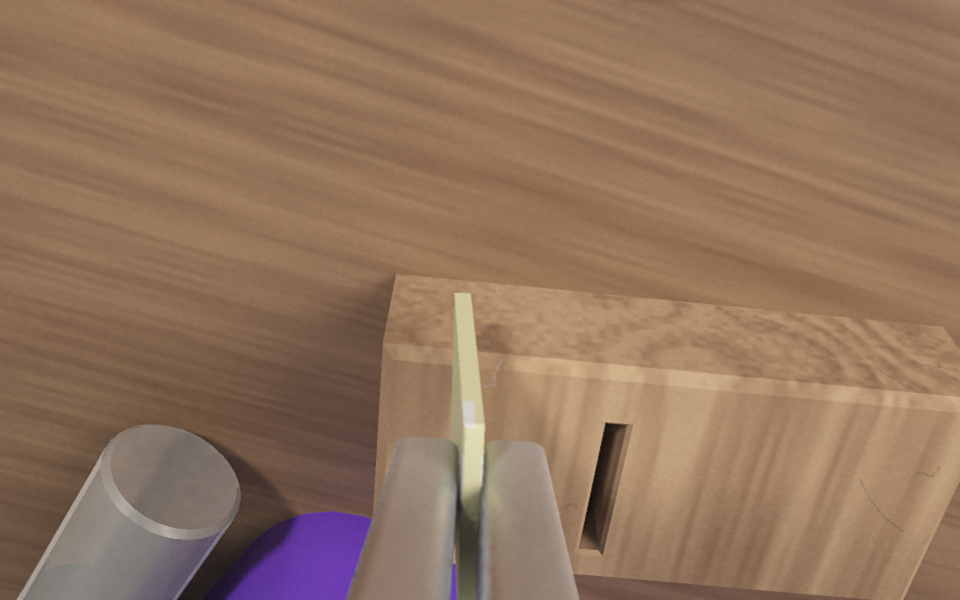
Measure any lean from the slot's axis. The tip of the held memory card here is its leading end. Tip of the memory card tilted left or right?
Left
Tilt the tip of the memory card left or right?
Right
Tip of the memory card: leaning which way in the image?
Left
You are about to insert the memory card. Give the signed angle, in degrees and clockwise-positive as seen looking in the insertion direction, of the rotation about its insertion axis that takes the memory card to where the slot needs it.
+4°
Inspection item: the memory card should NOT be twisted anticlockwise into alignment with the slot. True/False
True
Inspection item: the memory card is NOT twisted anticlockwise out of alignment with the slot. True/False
False
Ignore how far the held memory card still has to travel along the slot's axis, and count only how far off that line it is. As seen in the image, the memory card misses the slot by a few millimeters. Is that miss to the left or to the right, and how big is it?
To the left, 19.5 mm
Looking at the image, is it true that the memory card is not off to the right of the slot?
Yes
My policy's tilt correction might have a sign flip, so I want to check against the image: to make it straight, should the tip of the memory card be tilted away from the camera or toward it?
The tip should be tilted toward the camera.
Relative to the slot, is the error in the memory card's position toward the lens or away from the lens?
Toward the lens
